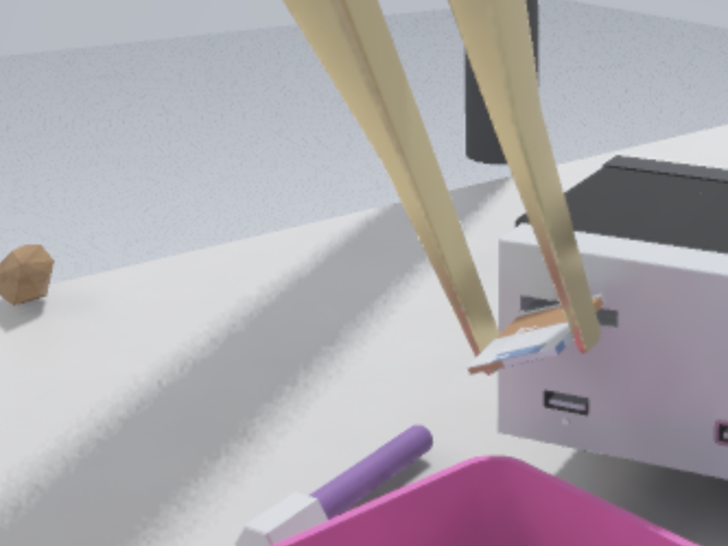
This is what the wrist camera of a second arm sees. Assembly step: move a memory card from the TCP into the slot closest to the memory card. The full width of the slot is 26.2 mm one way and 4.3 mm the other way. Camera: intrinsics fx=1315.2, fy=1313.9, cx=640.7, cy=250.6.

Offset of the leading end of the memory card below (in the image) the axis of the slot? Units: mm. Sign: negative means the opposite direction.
-2.5
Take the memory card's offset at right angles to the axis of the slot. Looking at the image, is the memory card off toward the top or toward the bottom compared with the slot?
It's off toward the top of the image.
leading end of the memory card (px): [563, 306]
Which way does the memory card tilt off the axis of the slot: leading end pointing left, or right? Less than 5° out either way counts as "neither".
neither
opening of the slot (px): [568, 311]
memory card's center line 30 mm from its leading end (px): [515, 357]
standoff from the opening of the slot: 3.3 mm
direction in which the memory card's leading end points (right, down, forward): [0.32, -0.35, 0.88]
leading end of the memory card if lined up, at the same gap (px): [563, 316]
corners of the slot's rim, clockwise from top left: [520, 295], [617, 311], [617, 328], [520, 311]
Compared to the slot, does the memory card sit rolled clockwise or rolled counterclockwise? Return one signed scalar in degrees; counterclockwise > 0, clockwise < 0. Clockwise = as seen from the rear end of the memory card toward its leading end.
23
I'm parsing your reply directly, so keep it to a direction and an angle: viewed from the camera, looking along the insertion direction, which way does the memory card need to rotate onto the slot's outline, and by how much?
clockwise 23°
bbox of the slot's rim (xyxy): [520, 295, 617, 328]
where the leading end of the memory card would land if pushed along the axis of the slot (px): [568, 302]
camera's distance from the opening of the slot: 33.2 cm
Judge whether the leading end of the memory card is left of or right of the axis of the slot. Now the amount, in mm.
0.0 mm
